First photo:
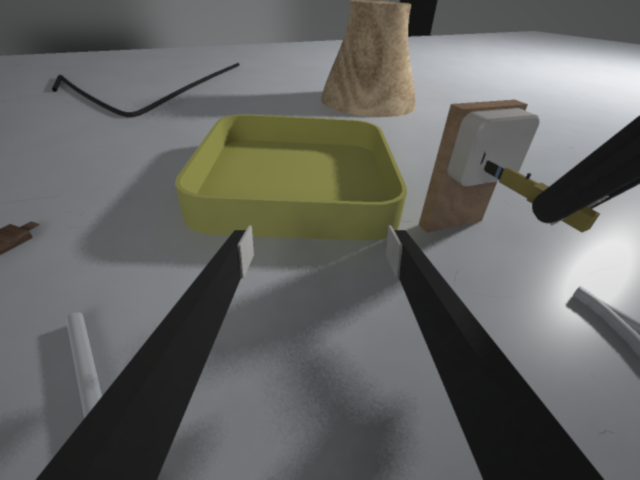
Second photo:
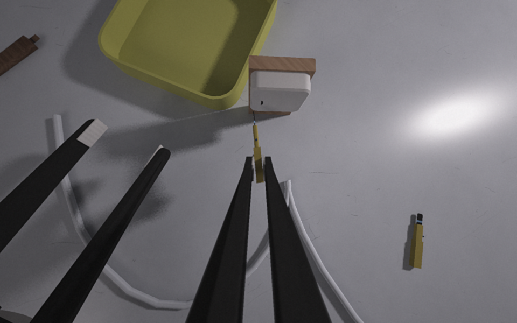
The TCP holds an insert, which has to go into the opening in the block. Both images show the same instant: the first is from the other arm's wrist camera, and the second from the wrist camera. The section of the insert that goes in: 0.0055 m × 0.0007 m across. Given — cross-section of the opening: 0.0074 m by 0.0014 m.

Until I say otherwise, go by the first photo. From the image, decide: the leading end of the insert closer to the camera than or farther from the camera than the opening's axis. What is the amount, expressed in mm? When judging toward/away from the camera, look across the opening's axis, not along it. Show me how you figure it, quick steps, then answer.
The first photo: tip at x=485, y=164, opening at x=483, y=158
The second photo: tip at x=253, y=112, opening at x=262, y=102
Let g be the gap along the axis, d the offset away from the first photo's camera, and s the offset downward in the first photo
s ≈ 1.9 mm
In the first photo it looks 2.4 mm out along the axis: 0.79 g + 0.61 d = 2.4
In the second photo it looks -5.6 mm across the axis (right is positive): 0.87 d - 0.5 s = -5.6
Solving: g = 7.2 mm, d = -5.3 mm
So: Closer, 5.3 mm
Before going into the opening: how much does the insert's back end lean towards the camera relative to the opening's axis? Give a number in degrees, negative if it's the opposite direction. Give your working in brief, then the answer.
Tip at x=485, y=164
30 mm back along its center line: x=546, y=198
If it were straight, that would be at x=542, y=197
The difference has a component of 4.5 px farther from the camera
At about 1.35 px/mm, that's 4.5 / 1.35 = 3.3 mm
Its back end leans asin(3.3 / 30) = 6° that way, so its tip points closer to the camera
So: -6
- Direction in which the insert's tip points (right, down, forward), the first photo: [-0.46, -0.58, 0.67]
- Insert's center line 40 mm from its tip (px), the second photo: x=259, y=171
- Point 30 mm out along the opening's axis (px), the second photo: x=261, y=145
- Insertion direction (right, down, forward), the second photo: [0.01, -0.99, 0.12]
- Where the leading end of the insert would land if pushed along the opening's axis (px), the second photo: x=253, y=102
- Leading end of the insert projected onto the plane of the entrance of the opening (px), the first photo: x=474, y=158
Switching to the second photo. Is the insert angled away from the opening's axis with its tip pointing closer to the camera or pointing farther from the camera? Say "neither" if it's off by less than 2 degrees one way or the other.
Closer
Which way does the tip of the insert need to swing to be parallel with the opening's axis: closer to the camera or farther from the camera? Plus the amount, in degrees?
Farther, 3 degrees
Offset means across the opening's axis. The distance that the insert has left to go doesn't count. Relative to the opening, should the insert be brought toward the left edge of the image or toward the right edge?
It should be brought toward the right edge.
